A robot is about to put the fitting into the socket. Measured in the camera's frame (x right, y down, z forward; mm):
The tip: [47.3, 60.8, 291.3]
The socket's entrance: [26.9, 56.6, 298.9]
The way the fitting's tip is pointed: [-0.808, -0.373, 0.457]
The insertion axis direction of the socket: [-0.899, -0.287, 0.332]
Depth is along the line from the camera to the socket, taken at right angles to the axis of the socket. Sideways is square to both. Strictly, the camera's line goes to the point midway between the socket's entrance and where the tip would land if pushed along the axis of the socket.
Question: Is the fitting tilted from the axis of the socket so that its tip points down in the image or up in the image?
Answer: Up
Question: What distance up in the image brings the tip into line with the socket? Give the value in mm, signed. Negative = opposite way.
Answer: -2.1
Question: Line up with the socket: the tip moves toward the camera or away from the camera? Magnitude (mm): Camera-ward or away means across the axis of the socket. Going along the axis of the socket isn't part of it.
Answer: 0.6 mm away
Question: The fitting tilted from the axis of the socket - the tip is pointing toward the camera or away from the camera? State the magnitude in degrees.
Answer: 7° away
